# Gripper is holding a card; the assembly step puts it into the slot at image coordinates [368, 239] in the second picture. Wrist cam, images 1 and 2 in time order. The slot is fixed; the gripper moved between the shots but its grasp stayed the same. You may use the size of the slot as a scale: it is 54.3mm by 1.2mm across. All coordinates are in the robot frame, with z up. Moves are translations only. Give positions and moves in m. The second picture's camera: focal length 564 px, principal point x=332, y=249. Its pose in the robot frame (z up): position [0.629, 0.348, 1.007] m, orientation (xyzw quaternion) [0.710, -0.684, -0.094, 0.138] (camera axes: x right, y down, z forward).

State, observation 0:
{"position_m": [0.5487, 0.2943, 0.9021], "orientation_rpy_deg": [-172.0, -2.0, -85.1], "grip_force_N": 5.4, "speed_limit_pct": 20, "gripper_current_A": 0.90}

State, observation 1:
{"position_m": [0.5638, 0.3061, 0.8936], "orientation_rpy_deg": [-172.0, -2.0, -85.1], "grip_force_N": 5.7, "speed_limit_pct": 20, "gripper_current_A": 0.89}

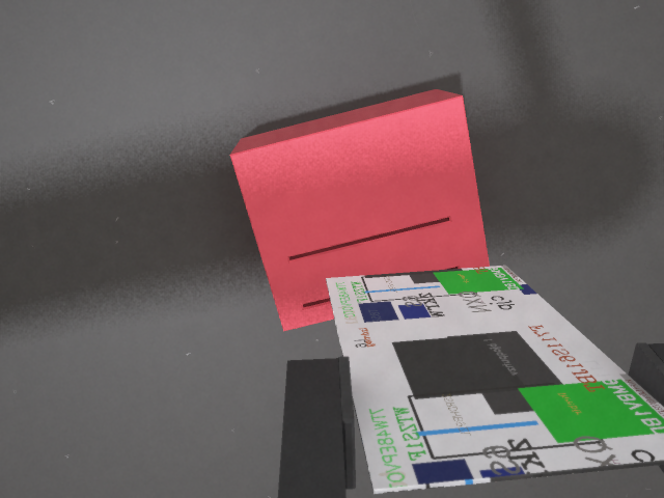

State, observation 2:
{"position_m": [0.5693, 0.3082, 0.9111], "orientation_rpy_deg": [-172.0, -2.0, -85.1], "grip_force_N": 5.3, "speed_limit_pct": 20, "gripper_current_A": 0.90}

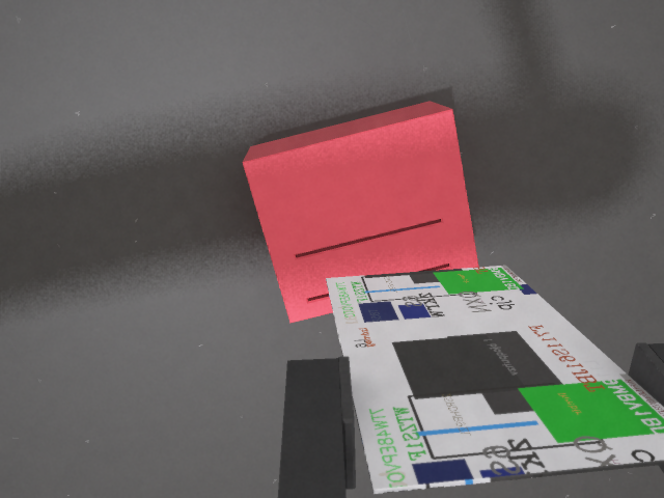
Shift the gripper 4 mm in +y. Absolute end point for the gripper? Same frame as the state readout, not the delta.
[0.5693, 0.3122, 0.9111]

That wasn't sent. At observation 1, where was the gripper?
[0.5638, 0.3061, 0.8936]

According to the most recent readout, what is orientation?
[-172.0, -2.0, -85.1]

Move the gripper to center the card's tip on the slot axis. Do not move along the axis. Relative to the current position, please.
[-0.0026, 0.0096, 0.0000]
